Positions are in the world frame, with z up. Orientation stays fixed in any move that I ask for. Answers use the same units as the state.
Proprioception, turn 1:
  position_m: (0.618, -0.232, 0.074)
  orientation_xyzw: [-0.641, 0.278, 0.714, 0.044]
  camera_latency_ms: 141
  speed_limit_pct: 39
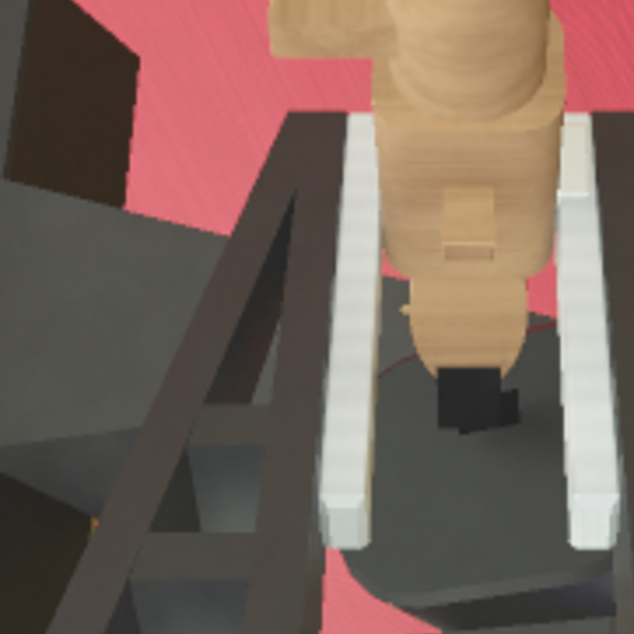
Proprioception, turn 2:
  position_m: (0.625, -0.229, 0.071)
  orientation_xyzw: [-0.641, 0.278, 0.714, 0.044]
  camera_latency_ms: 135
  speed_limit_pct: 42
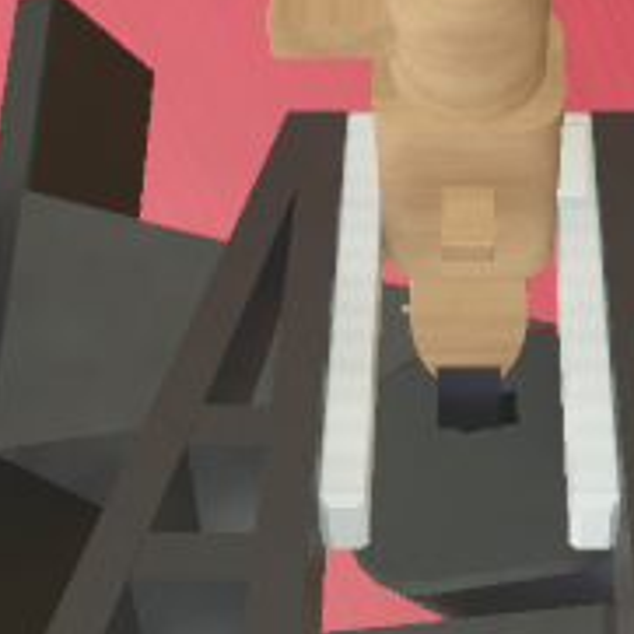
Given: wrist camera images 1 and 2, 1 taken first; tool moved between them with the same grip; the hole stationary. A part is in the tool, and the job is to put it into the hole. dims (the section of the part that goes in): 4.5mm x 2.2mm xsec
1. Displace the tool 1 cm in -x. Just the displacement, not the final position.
(-0.010, 0.000, 0.000)
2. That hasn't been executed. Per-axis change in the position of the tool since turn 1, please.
(0.007, 0.003, -0.003)
